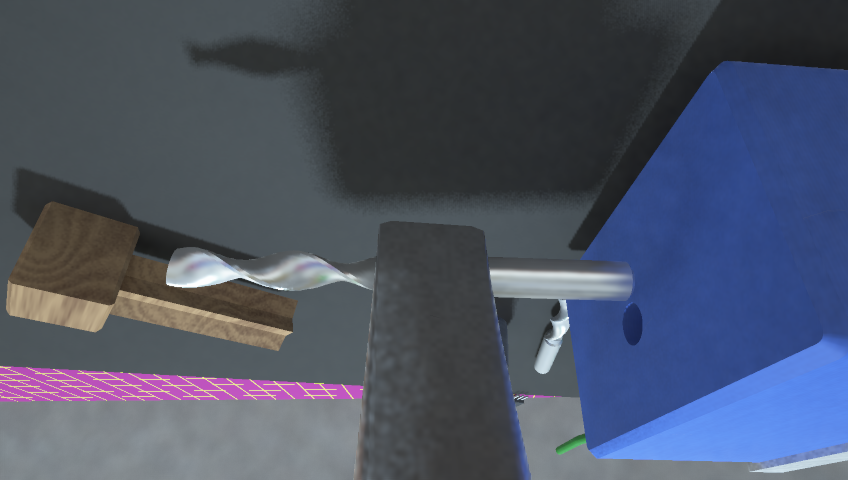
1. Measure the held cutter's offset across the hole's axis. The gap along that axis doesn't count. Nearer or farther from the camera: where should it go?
farther
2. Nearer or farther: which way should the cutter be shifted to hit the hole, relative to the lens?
Farther
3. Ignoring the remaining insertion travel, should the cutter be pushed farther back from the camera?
Yes.
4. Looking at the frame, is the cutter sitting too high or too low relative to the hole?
Too high
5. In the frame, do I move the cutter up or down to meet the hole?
down
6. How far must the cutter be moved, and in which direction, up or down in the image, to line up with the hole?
7.3 mm down
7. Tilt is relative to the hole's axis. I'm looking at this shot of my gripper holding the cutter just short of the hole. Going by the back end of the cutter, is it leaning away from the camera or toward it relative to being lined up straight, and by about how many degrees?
Away from the camera, 1.8°
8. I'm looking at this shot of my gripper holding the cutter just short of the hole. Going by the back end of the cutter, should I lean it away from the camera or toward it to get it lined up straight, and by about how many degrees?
Toward the camera, 1.8°
